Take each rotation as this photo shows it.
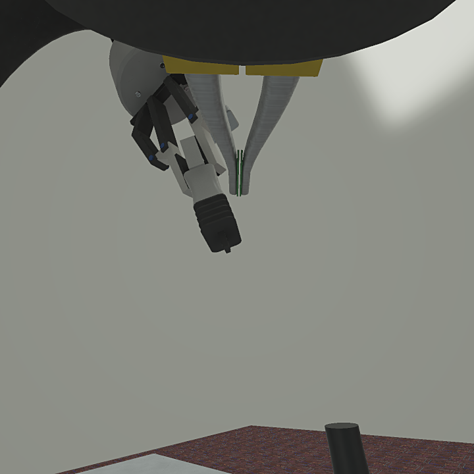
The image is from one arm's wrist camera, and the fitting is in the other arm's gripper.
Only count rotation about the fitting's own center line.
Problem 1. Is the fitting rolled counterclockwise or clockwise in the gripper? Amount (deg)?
27° clockwise

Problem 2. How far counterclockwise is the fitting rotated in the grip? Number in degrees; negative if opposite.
-27
